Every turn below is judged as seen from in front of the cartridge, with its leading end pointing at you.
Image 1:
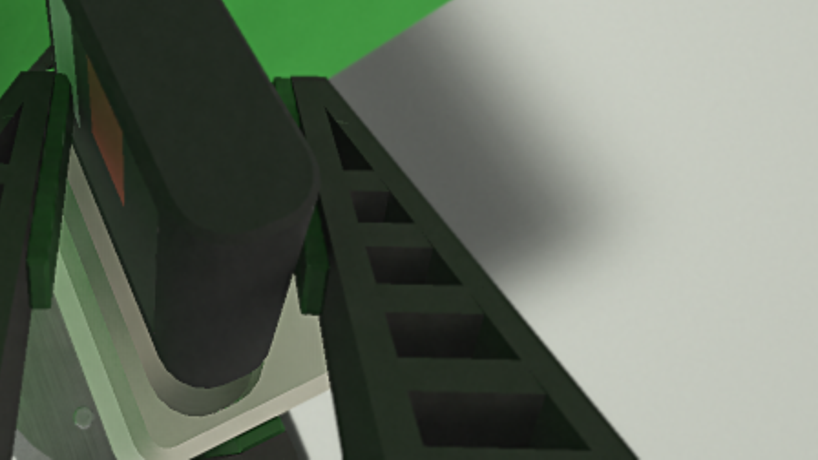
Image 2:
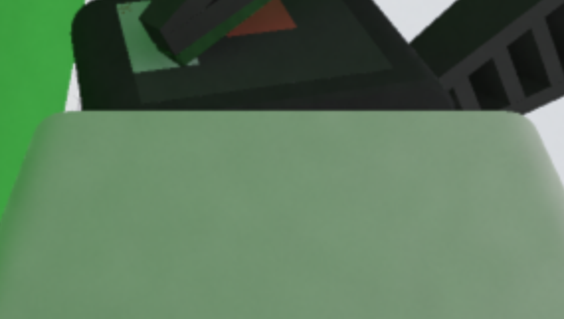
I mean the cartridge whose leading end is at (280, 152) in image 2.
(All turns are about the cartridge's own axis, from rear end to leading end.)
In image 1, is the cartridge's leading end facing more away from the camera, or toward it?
Away

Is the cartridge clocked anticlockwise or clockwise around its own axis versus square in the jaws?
Clockwise
